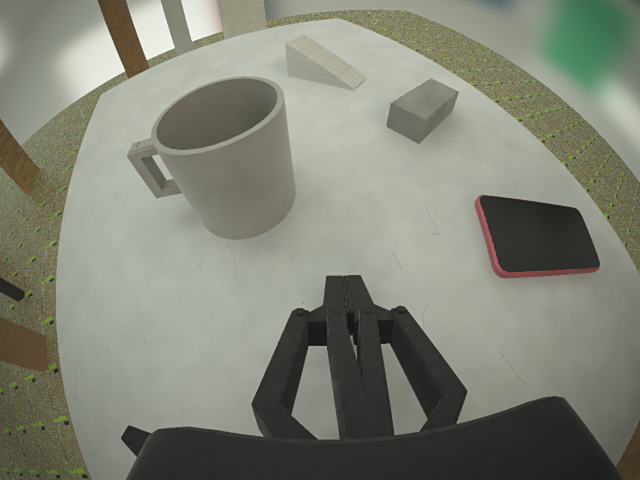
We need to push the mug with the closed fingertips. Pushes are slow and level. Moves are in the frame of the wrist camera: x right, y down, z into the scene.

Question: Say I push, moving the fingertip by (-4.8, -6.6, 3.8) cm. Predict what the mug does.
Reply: It slides, and turns counterclockwise by about 20° (seen from above).
